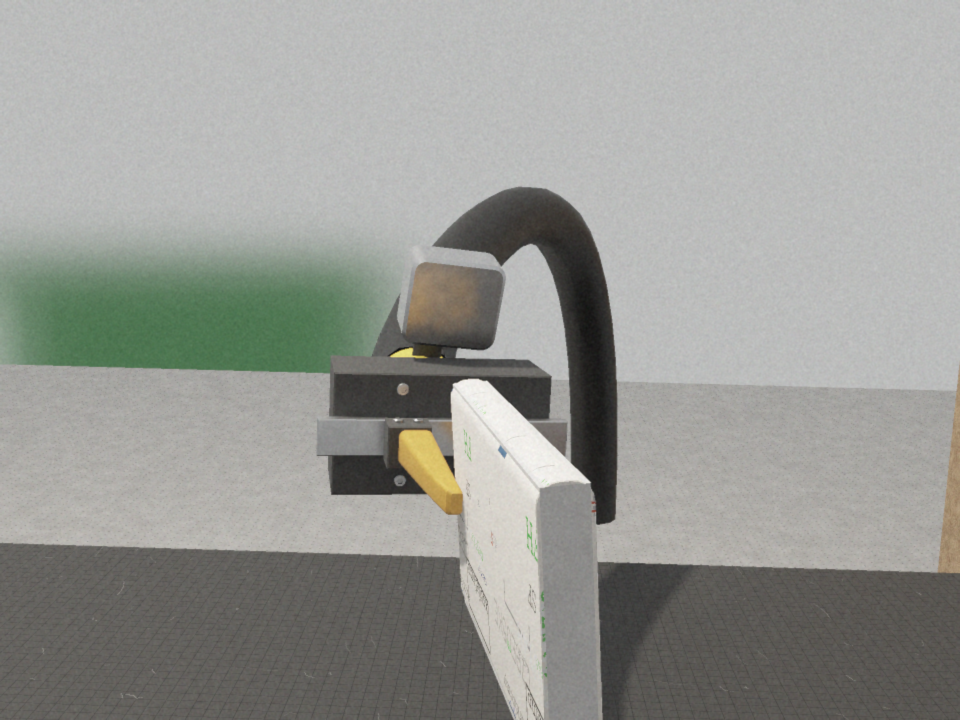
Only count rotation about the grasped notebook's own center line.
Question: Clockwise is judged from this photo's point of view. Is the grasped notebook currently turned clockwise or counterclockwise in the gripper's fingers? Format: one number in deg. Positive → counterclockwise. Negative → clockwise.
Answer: 5
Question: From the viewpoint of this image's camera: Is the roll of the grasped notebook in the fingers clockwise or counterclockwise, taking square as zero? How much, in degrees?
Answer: counterclockwise, 5°
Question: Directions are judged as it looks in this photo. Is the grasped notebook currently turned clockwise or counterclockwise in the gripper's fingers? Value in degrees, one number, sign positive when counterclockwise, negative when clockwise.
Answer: 5
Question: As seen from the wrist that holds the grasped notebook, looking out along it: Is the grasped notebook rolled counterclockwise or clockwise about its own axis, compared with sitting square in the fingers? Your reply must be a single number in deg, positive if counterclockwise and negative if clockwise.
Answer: -5
